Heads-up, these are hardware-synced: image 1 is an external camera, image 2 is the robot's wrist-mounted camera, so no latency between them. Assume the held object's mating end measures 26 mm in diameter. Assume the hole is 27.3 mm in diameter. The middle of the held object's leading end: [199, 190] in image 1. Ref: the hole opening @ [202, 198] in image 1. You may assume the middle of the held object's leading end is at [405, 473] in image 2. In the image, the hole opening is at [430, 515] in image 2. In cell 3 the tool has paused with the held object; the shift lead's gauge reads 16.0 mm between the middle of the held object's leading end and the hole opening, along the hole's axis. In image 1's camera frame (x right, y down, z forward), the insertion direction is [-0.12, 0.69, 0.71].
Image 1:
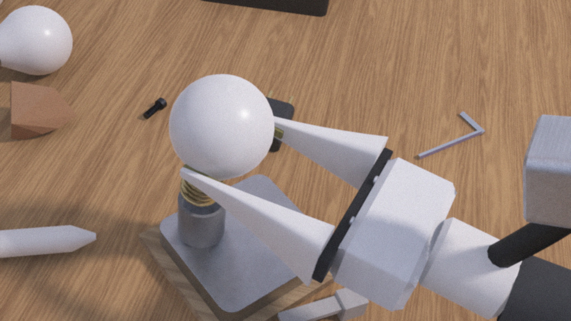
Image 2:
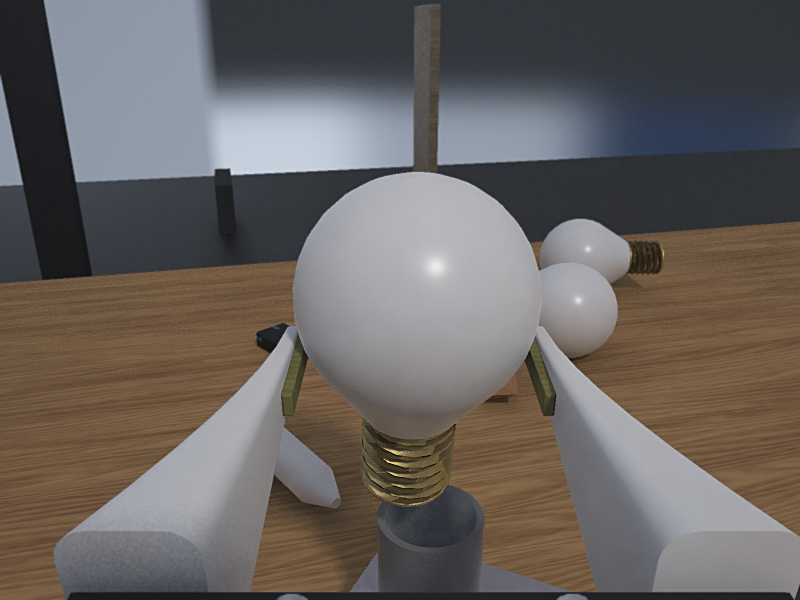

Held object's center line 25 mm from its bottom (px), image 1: [208, 165]
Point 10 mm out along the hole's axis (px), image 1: [203, 188]
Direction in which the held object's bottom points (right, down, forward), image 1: [-0.30, 0.63, 0.72]
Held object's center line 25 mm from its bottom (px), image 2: [409, 407]
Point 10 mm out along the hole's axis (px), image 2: [431, 487]
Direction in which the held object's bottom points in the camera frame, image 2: [-0.04, 0.84, 0.54]
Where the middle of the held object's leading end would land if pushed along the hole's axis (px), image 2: [405, 519]
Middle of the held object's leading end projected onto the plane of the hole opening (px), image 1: [198, 207]
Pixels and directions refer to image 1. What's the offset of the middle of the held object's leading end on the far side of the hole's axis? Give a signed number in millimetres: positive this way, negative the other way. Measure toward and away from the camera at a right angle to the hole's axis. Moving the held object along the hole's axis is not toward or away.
-7.4
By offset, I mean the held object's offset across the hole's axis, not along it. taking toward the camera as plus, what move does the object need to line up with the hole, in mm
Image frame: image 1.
-7.4 mm
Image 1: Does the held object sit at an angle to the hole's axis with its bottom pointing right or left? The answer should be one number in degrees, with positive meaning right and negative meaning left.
-10.6
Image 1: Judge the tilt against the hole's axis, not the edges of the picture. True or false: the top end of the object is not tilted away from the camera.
True
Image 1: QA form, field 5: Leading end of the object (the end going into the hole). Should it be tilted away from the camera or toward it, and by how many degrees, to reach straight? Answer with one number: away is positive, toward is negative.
-3.6°
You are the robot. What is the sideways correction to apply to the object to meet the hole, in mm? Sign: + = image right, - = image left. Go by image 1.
+2.1 mm
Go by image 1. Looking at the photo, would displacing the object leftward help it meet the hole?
No
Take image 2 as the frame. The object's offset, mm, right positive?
-7.4 mm
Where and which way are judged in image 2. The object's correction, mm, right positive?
7.4 mm
